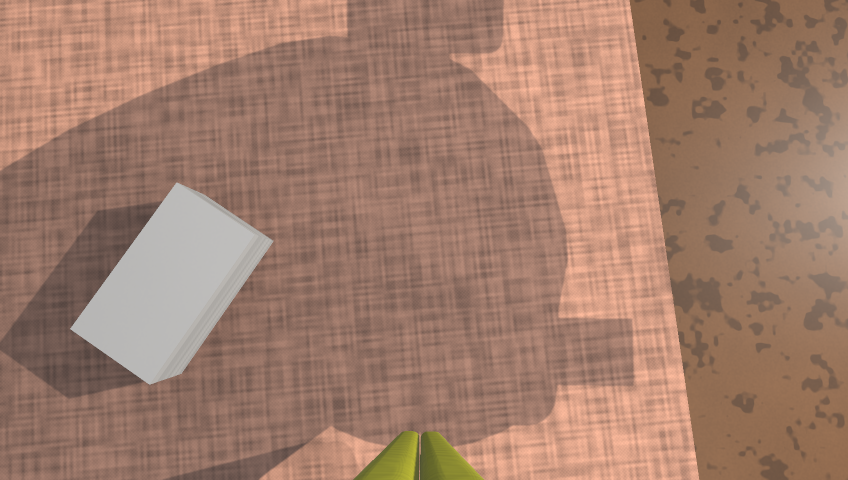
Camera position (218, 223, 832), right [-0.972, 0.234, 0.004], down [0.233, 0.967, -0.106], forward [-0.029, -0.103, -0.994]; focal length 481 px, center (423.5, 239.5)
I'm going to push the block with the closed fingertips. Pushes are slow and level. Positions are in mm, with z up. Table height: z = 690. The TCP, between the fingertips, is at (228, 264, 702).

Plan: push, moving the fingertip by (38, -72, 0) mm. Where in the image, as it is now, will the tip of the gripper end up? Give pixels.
(223, 224)

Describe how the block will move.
It slides, and turns counterclockwise by about 35° (seen from above).

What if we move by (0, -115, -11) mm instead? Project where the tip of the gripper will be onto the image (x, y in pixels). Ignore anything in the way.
(332, 63)
